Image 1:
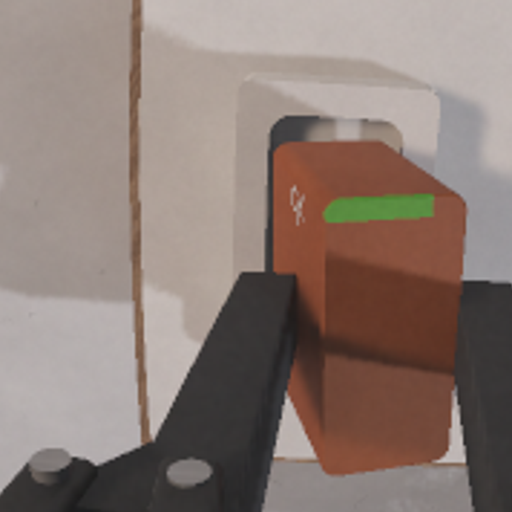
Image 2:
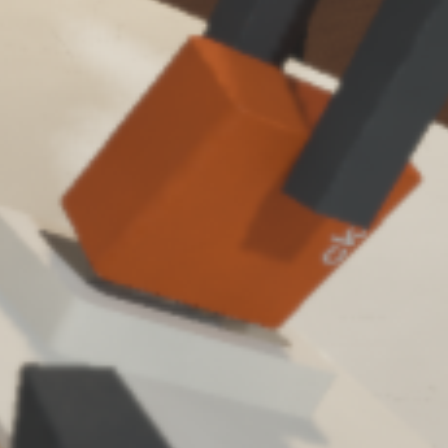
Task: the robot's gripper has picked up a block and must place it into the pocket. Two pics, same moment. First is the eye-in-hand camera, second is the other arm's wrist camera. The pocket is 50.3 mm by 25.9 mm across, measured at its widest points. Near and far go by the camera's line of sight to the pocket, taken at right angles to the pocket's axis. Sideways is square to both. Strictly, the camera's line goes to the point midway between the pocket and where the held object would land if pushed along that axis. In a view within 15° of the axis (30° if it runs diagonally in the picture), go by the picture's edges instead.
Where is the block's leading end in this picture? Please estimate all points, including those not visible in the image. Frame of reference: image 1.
(329, 259)
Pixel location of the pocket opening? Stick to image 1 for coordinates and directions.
(330, 243)
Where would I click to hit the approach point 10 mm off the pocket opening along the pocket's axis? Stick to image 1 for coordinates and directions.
(329, 260)
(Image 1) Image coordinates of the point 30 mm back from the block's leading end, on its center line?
(375, 320)
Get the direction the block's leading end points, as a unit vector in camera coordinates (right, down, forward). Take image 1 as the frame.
[-0.35, -0.33, 0.88]
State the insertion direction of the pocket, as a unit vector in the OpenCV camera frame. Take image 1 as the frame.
[-0.10, -0.35, 0.93]
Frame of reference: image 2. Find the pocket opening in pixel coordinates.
(165, 288)
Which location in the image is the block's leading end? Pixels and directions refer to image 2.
(170, 265)
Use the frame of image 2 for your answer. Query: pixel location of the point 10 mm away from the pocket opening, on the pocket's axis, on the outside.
(191, 243)
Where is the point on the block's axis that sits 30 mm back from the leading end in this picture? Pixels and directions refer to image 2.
(276, 145)
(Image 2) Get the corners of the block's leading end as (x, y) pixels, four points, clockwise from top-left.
(56, 197), (234, 255), (280, 332), (96, 277)
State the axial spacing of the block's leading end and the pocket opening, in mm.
4.6 mm
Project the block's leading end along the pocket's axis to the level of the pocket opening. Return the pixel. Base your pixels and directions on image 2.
(158, 286)
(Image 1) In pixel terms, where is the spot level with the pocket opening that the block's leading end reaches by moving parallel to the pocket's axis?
(329, 251)
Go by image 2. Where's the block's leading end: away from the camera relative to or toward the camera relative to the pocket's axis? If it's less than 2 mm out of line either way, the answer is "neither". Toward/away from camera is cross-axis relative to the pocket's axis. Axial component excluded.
neither
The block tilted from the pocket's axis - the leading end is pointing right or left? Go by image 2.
left
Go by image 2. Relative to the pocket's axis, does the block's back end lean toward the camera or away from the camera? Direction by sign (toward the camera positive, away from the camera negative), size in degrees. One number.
+10.7
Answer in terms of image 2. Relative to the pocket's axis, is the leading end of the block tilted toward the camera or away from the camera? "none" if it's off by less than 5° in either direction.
away
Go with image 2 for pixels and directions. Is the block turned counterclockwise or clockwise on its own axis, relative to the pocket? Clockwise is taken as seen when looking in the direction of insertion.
counterclockwise
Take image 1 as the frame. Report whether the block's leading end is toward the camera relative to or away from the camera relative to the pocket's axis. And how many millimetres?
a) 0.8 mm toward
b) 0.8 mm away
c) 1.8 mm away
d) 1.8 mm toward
c
